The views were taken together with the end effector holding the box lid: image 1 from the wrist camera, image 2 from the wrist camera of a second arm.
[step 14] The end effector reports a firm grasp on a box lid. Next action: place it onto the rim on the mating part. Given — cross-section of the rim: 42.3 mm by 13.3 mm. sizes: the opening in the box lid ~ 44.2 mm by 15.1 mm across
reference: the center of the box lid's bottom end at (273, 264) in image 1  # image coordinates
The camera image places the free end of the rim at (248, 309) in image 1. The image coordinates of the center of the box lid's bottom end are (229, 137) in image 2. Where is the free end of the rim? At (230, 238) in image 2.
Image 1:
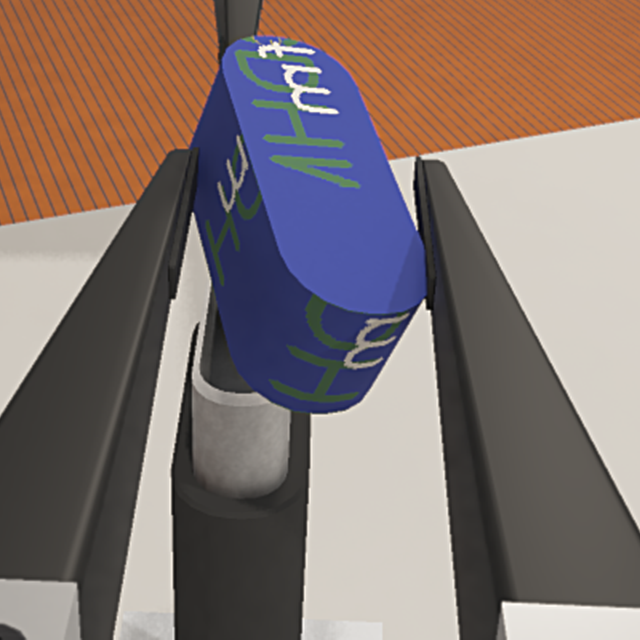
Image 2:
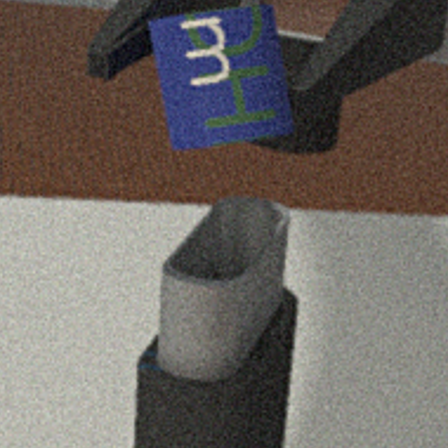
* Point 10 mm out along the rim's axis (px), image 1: (249, 251)
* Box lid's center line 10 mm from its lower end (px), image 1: (297, 212)
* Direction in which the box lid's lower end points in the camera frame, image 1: [-0.32, 0.71, 0.63]
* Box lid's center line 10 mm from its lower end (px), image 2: (218, 75)
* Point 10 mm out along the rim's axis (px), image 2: (234, 180)
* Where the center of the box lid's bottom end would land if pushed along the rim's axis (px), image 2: (223, 216)
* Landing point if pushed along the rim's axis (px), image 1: (270, 348)

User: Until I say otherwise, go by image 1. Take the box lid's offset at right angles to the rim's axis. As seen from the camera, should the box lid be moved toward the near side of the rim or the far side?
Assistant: far

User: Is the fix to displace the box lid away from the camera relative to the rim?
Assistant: Yes

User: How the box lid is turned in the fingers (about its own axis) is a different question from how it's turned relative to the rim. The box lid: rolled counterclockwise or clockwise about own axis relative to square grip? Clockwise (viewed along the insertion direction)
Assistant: Counterclockwise

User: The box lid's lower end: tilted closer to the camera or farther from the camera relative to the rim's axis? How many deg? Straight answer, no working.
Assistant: 12° farther

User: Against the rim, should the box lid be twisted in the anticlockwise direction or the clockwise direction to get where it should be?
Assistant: clockwise

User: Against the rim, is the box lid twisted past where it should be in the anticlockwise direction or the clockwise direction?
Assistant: anticlockwise

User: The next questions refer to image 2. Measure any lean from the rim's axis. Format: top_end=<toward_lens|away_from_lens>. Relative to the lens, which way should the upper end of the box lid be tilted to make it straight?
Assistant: top_end=toward_lens
